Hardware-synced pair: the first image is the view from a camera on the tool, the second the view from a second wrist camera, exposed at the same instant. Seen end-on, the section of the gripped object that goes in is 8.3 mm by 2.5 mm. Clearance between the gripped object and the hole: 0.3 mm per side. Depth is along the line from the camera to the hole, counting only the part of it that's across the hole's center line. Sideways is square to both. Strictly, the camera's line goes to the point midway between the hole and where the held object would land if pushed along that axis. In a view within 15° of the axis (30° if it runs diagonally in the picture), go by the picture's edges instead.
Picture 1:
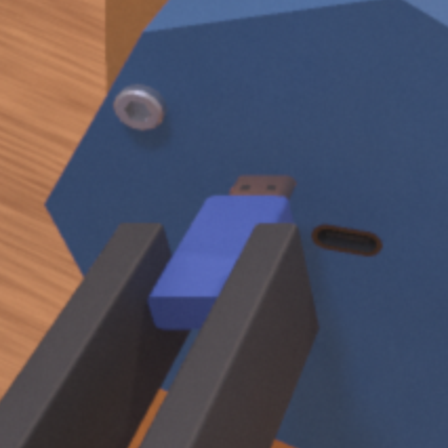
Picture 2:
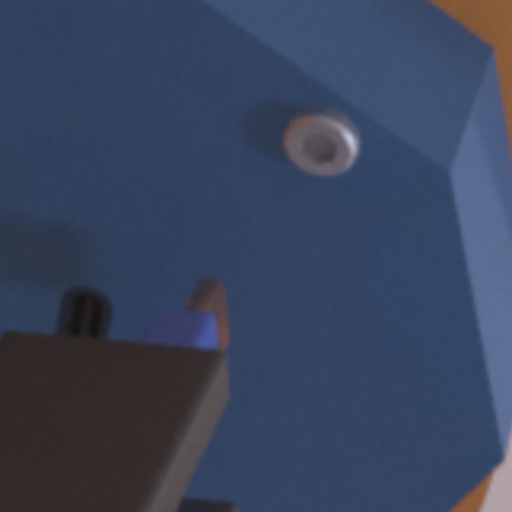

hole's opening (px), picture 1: [347, 240]
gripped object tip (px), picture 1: [267, 181]
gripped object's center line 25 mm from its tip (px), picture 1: [206, 295]
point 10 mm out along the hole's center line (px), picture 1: [330, 281]
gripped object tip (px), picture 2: [214, 312]
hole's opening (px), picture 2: [82, 328]
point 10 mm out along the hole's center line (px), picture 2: [45, 392]
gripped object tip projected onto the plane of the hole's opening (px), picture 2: [230, 278]
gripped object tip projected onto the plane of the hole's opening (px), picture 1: [278, 160]
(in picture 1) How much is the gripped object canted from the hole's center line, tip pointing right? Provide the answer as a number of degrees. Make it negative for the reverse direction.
0.7
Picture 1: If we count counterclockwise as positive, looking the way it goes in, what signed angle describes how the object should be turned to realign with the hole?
-13.4°
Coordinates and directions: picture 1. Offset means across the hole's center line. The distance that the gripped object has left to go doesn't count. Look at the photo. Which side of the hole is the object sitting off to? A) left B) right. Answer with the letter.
A
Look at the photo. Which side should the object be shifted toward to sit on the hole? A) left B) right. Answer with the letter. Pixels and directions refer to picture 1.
B
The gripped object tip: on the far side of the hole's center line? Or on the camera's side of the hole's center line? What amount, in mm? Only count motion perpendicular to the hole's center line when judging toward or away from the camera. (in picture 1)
camera's side, 9.5 mm
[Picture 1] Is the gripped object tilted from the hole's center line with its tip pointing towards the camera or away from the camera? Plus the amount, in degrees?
towards, 0.7°
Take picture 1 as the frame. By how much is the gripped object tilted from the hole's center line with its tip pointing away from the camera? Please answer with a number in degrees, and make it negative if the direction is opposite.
-0.7
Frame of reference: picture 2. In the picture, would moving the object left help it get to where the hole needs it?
Yes
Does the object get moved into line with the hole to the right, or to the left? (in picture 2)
left
